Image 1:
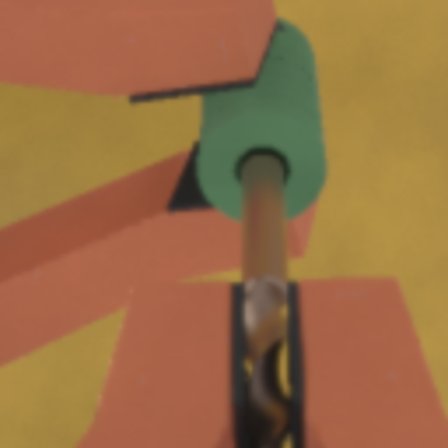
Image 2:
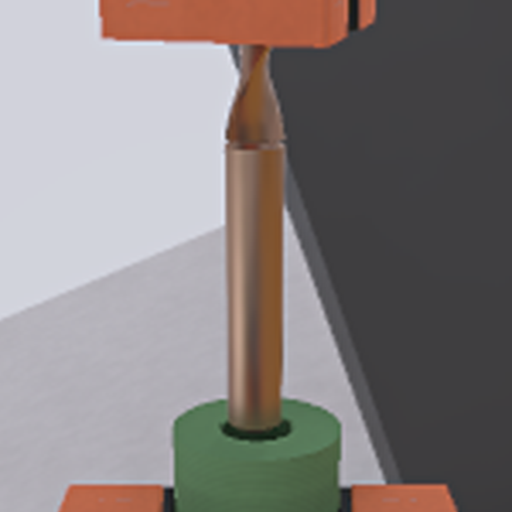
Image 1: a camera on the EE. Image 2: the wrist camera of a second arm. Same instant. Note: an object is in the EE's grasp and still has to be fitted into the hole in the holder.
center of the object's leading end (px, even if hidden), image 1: (262, 170)
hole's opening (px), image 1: (262, 171)
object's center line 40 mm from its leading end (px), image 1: (268, 394)
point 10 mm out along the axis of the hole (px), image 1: (263, 217)
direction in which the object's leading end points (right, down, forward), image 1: [-0.01, -0.58, 0.82]
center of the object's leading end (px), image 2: (254, 424)
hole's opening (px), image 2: (256, 426)
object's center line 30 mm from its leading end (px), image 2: (254, 79)
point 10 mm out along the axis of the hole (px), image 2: (256, 321)
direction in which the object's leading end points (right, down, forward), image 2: [0.00, 0.90, 0.44]
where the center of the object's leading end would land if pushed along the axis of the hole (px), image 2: (254, 426)
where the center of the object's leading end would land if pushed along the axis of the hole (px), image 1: (262, 169)
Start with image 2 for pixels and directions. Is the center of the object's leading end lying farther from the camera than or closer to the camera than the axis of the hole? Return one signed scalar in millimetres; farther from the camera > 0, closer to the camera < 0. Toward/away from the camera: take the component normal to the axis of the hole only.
0.1
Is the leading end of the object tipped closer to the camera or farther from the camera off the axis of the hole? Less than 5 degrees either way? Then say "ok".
ok
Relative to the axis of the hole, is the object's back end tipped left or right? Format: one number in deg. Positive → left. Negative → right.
0
